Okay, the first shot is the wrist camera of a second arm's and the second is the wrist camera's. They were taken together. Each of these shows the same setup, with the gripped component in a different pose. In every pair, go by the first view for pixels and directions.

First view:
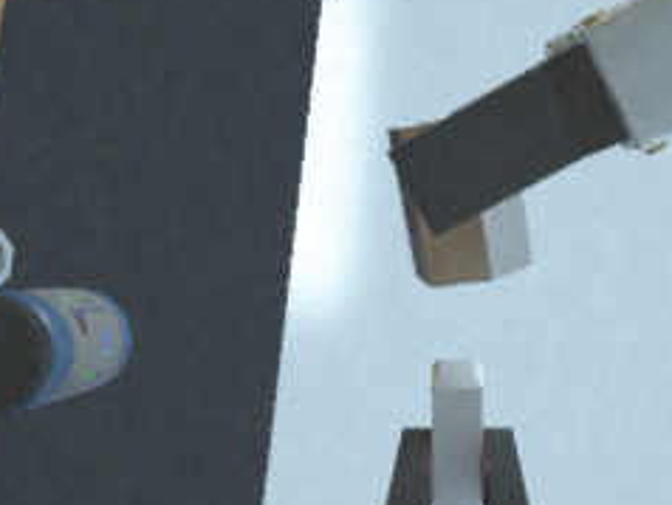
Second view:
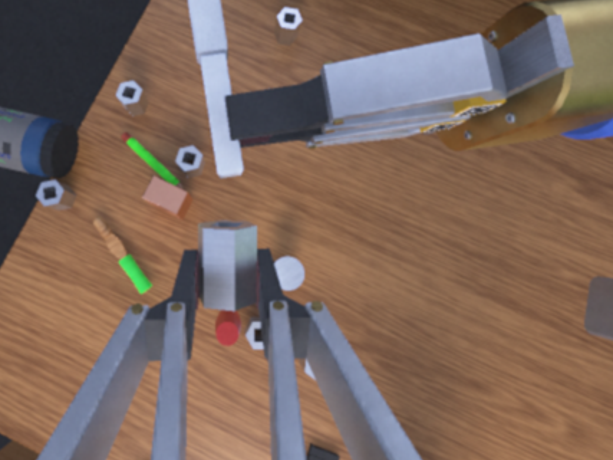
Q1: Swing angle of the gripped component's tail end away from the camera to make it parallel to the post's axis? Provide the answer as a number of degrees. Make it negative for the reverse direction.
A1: -8
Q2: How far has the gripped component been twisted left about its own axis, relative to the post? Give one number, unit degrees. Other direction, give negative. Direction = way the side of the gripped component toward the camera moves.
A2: -17
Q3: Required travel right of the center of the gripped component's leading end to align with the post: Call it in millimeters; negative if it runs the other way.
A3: -3.9
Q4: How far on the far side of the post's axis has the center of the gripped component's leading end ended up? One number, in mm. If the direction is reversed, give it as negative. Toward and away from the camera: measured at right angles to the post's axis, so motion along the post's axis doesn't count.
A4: 5.7
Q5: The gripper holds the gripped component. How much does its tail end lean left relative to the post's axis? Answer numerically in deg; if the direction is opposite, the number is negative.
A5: 10
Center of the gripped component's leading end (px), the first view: (473, 270)

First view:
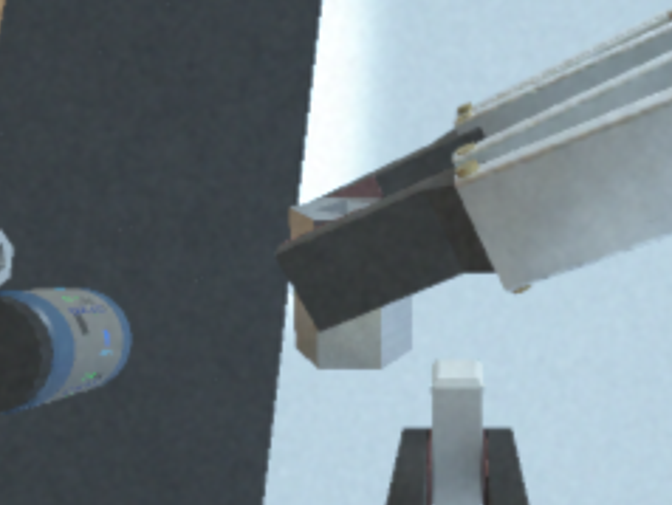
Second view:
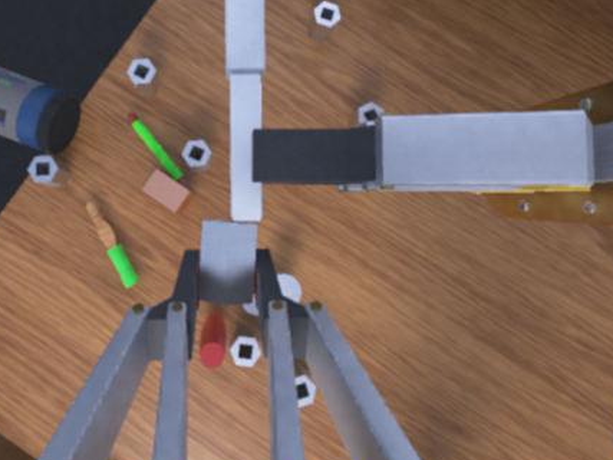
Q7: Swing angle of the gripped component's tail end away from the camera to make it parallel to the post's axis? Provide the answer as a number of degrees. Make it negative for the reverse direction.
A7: -4
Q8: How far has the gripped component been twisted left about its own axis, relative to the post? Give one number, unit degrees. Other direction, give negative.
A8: 27
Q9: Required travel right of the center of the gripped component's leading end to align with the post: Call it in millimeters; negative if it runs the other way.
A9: 25.7
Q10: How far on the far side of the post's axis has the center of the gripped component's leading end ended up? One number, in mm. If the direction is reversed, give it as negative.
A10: 8.3
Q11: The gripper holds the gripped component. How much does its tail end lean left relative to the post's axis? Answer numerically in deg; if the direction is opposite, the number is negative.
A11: -2
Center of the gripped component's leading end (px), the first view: (353, 349)
